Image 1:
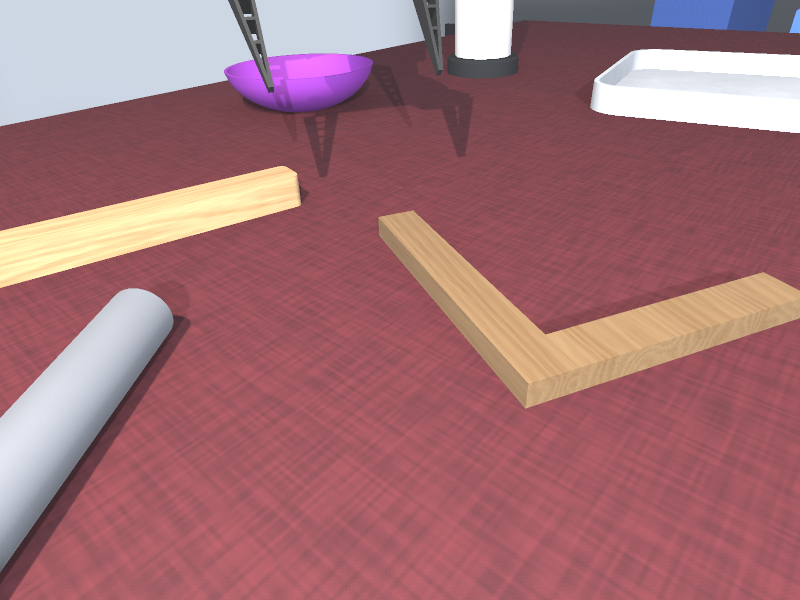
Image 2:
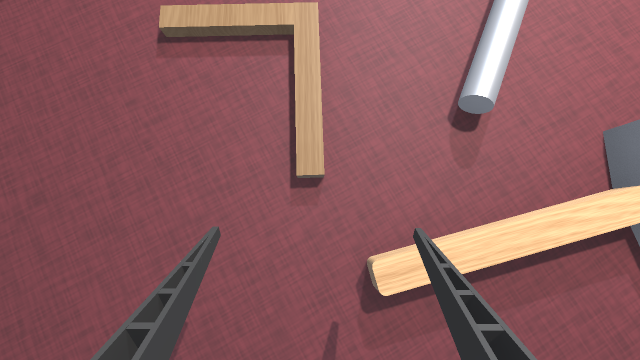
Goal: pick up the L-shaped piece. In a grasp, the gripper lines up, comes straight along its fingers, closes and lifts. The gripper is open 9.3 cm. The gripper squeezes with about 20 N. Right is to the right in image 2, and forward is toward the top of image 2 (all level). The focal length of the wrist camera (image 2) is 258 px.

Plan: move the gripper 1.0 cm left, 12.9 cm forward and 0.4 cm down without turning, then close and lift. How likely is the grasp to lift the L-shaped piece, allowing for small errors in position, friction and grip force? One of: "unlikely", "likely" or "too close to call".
unlikely

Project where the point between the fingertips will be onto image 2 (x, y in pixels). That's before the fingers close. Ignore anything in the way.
(301, 4)

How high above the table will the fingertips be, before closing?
7.0 cm

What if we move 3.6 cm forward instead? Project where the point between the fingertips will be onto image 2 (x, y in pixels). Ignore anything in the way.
(317, 158)

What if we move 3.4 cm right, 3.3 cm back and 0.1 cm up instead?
(391, 304)

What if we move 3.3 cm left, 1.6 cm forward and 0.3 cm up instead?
(248, 197)

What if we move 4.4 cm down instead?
(317, 229)
